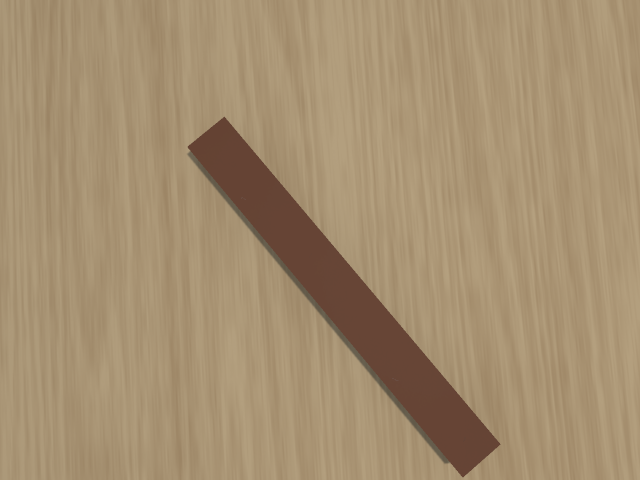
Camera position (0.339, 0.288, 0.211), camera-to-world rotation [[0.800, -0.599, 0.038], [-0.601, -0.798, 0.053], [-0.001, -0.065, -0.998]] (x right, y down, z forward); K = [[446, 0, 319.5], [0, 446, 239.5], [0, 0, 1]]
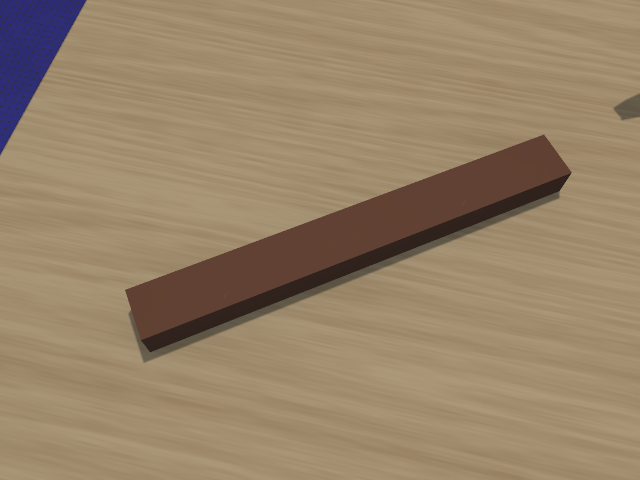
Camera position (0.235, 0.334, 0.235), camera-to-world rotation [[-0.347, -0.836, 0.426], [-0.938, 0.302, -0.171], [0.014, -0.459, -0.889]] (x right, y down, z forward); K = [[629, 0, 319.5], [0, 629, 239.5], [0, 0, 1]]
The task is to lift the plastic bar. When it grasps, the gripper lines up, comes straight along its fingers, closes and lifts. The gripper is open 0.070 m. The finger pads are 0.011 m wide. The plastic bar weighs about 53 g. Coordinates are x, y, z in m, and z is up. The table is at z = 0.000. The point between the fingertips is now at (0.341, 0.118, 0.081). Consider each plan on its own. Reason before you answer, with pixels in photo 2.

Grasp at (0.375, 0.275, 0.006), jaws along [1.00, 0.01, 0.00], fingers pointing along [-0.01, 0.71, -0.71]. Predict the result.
Open fingertips: (300, 111) and (359, 238)
Their height above the table: 0.006 m
Way in: a finger hits the plastic bar at (396, 218).
Answer: A finger hits the plastic bar on the way in.

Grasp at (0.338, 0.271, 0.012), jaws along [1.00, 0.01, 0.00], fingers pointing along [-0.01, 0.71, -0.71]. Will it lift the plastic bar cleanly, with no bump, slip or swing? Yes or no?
Open fingertips: (337, 166) and (405, 311)
Their height above the table: 0.012 m
Way in: clear.
The fingers overlap it by 0.010 m from their tips.
Width at the pads: 0.021 m
Once gripped, the pads press on it head-on.
Weight: about 53 g
Center of mass: (359, 236)
The pads can hold that.
Answer: Yes

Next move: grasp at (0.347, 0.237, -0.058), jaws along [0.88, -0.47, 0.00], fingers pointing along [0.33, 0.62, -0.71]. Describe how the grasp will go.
Open fingertips: (408, 327) and (417, 205)
Their height above the table: -0.058 m
Way in: a finger hits the table at (589, 302).
Answer: A finger hits the table on the way in.
